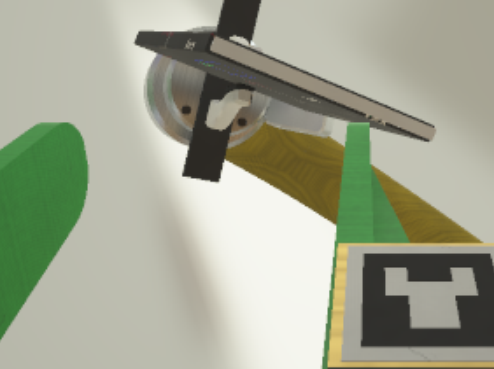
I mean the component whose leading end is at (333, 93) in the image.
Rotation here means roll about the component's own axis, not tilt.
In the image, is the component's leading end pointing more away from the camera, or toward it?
Toward
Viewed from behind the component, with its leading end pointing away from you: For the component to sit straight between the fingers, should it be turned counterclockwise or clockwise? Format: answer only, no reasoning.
Clockwise
